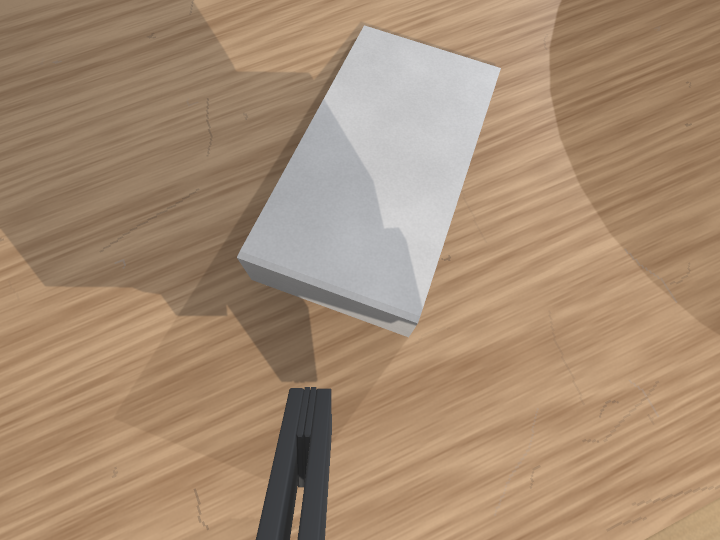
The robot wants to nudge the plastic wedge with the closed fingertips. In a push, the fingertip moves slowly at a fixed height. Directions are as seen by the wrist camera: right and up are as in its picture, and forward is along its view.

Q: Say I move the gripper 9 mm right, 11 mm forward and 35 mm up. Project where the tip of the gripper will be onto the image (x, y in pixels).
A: (347, 273)

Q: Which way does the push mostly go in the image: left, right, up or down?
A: up

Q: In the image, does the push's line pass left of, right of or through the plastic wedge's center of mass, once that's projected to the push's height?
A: Through it

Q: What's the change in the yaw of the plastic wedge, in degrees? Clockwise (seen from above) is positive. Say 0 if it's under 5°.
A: 0
